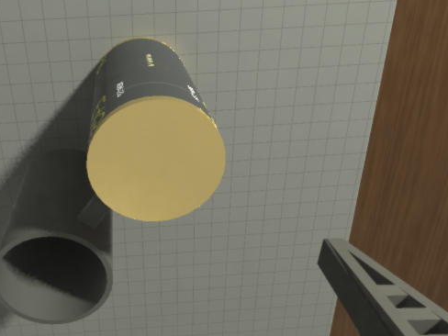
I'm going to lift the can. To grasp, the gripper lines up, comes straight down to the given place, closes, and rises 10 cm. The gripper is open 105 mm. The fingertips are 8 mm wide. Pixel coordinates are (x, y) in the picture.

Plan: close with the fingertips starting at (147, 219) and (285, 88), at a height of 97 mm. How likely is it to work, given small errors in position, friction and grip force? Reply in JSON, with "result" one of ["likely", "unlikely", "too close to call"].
{"result": "unlikely"}
